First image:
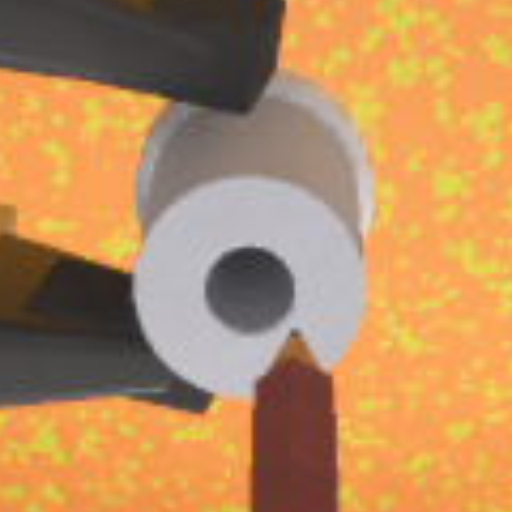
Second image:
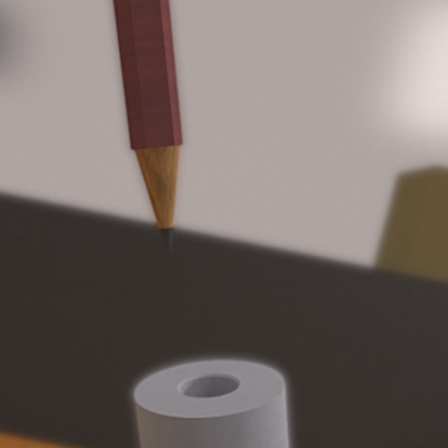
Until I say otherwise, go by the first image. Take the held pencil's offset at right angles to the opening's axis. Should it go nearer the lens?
No
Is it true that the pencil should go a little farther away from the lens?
Yes
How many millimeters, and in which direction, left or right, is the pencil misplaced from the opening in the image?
4.2 mm, right
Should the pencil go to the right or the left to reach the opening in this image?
The left
